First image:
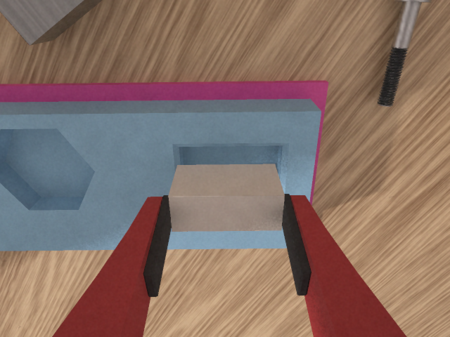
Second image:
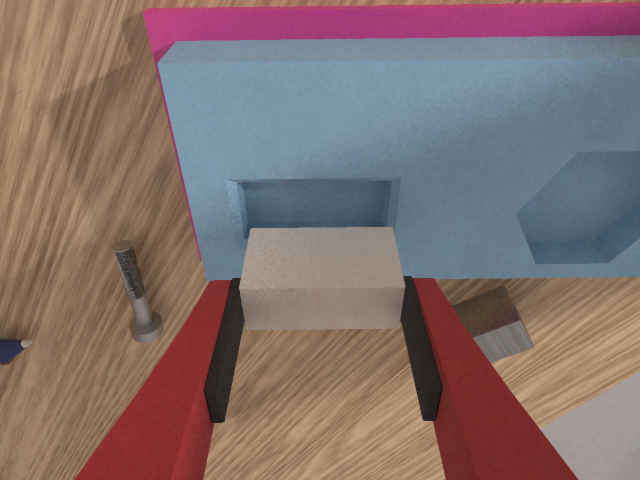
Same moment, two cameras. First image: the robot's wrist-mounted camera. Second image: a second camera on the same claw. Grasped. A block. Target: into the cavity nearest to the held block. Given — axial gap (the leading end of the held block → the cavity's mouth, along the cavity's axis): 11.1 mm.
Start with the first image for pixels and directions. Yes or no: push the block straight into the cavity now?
Yes. It's lined up and straight, so slide it straight in.

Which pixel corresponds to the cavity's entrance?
(230, 170)

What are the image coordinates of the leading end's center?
(226, 180)

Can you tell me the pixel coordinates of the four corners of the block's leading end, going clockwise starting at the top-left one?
(177, 164), (274, 163), (272, 195), (180, 196)

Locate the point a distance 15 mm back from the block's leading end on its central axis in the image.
(226, 204)

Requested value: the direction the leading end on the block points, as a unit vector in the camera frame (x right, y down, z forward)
[0.00, -0.46, 0.89]

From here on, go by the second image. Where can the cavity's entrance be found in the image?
(314, 215)

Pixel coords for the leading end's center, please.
(321, 248)

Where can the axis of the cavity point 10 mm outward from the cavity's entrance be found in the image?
(314, 239)

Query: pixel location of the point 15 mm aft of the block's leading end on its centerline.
(322, 291)

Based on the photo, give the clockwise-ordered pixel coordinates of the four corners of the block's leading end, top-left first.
(250, 228), (392, 226), (388, 266), (255, 268)

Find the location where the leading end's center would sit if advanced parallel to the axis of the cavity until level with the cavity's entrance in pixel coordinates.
(321, 221)

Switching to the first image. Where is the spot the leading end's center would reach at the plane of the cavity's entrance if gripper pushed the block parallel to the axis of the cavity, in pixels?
(226, 166)
